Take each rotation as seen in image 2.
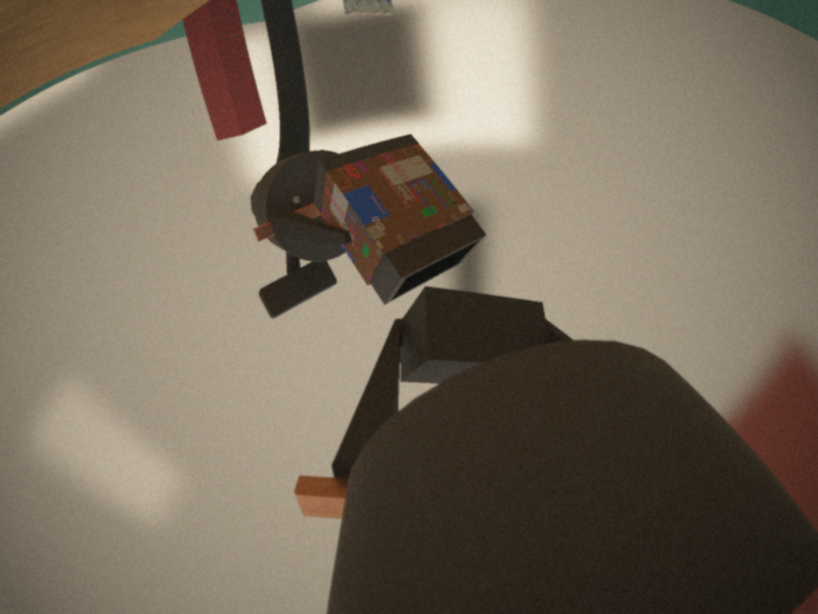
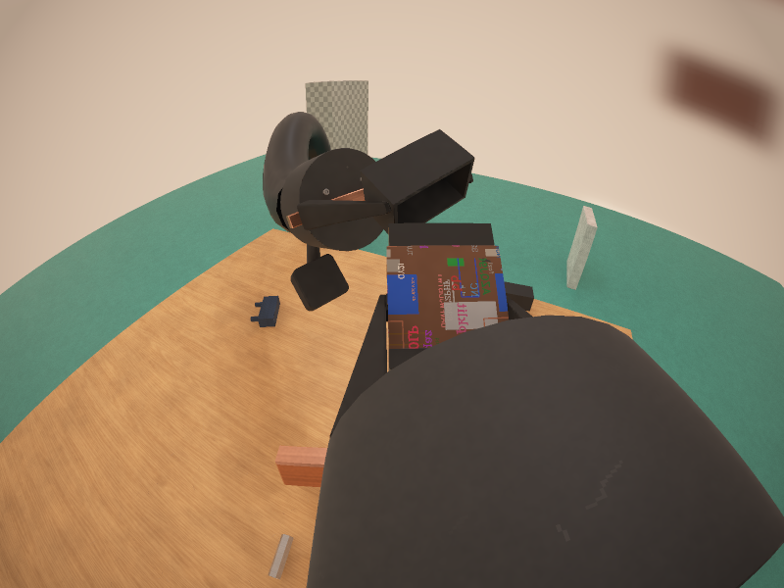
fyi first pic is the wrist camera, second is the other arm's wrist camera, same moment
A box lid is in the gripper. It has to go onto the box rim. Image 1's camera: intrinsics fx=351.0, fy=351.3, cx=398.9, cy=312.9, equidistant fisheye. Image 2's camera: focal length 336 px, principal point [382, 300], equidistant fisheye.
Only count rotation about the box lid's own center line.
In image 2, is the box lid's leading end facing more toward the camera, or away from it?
toward
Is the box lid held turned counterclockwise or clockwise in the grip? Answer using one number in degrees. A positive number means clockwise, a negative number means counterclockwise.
-17
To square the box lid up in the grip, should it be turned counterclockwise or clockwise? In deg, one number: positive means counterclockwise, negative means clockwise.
-17
